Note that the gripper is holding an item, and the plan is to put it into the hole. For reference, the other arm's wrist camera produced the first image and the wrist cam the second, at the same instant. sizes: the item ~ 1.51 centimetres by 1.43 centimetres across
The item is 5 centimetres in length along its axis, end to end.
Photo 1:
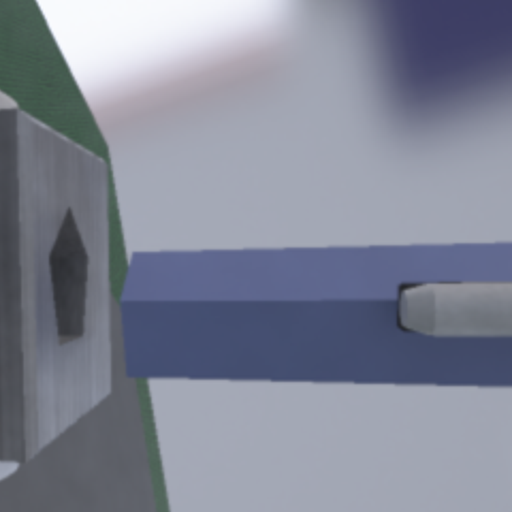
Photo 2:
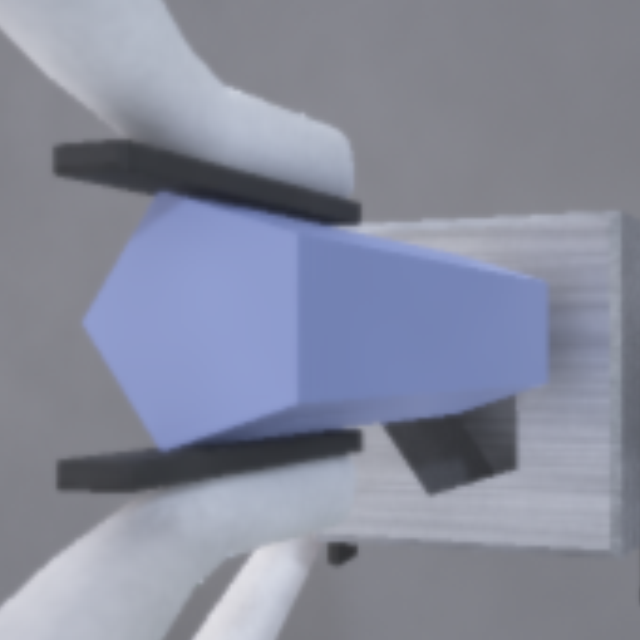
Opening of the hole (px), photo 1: [70, 280]
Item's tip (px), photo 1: [133, 318]
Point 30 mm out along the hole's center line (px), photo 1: [365, 276]
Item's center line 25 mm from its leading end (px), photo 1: [358, 318]
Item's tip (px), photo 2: [480, 333]
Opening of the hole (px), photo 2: [452, 418]
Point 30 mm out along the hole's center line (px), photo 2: [317, 437]
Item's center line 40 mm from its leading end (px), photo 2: [277, 324]
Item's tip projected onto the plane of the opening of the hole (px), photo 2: [498, 334]
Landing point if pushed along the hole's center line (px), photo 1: [90, 318]
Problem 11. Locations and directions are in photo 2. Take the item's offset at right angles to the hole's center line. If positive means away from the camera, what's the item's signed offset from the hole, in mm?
-5.2 mm
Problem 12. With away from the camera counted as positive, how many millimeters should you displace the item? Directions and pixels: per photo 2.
5.2 mm
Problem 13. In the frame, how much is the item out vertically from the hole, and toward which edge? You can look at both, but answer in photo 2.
8.1 mm, toward the top edge
